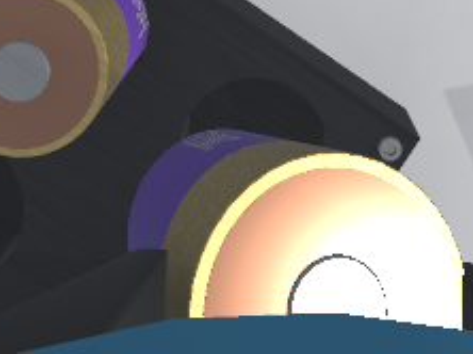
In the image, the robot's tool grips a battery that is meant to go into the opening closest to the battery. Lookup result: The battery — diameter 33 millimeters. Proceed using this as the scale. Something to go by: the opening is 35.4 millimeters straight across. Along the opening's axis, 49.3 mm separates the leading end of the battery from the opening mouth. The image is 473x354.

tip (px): x=221, y=226
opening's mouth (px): x=254, y=152
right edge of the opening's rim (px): x=328, y=162
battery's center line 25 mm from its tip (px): x=255, y=252
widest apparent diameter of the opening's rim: 151 px
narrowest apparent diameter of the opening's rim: 148 px
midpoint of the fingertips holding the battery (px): x=307, y=304
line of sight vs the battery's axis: 15°
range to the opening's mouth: 21.2 cm
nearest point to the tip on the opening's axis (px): x=244, y=249

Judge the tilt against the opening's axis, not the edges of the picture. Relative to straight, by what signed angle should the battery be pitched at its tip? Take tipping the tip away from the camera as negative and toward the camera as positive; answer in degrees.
+17°

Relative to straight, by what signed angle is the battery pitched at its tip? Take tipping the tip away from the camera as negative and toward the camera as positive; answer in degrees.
-17°

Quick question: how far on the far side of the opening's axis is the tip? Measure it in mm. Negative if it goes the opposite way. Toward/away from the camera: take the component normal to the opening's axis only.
-3.4

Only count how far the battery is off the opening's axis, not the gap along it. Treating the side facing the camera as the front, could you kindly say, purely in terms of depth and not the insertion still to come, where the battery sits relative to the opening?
In front of it

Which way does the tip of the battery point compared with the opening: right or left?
Left
